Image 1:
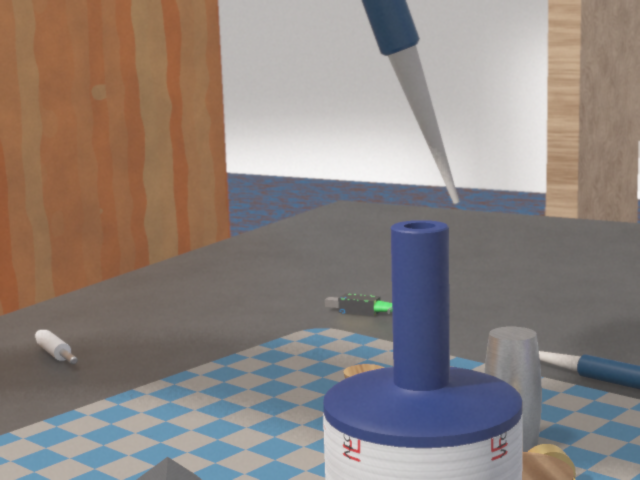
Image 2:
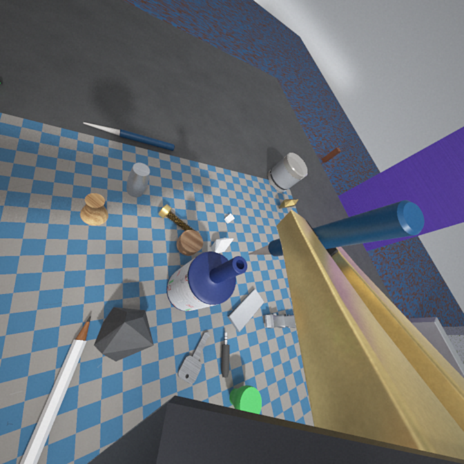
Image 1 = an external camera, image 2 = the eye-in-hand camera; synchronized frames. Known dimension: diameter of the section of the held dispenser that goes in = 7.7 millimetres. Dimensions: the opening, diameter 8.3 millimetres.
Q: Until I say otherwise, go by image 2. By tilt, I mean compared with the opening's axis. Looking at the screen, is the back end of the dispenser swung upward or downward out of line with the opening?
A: downward
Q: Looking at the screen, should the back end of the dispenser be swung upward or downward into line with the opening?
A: upward
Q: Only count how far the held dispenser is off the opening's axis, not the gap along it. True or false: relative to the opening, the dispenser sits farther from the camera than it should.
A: True
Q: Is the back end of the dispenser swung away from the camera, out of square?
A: No
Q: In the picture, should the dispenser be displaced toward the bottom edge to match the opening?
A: Yes
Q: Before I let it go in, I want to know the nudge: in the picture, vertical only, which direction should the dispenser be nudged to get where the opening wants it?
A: Down
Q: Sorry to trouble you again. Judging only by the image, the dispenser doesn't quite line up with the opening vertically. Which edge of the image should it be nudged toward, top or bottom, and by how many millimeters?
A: Bottom, 4 mm
